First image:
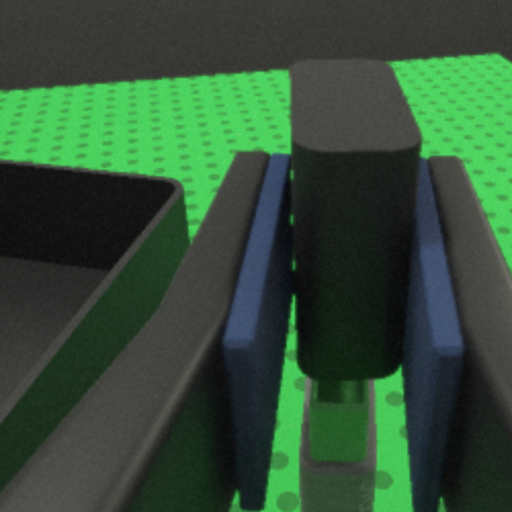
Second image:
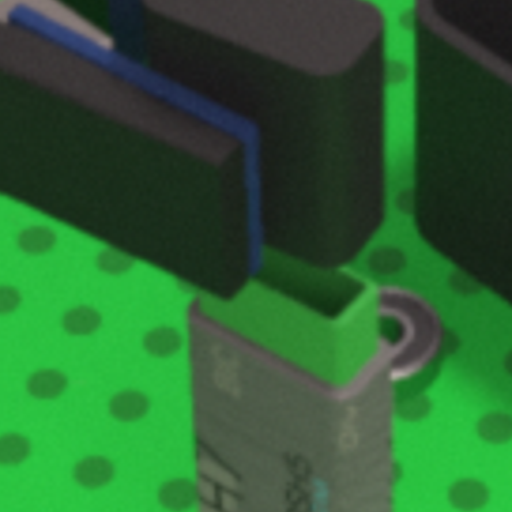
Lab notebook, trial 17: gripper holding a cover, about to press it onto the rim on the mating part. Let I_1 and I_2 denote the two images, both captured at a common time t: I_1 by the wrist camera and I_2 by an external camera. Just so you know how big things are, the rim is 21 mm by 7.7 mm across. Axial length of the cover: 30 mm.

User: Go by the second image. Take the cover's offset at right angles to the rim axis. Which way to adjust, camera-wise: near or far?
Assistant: Near.
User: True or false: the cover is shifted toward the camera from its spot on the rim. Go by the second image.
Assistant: False
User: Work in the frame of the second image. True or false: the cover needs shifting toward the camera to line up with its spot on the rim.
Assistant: True
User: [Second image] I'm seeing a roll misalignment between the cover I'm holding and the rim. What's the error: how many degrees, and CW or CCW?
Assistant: 5.9° CCW
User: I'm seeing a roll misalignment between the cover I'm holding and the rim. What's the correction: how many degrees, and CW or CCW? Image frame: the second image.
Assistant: 5.9° CW
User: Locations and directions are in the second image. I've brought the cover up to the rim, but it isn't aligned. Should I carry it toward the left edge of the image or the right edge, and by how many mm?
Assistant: The right edge, 2 mm
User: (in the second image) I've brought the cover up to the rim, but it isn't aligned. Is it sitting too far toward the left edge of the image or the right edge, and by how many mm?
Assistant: The left edge, 2 mm
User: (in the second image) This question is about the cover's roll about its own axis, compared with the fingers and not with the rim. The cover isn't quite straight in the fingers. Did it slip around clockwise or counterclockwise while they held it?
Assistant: It slipped around counterclockwise, 5.9 degrees.
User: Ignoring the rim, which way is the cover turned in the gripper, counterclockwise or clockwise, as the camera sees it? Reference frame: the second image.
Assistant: It's turned counterclockwise in the gripper.
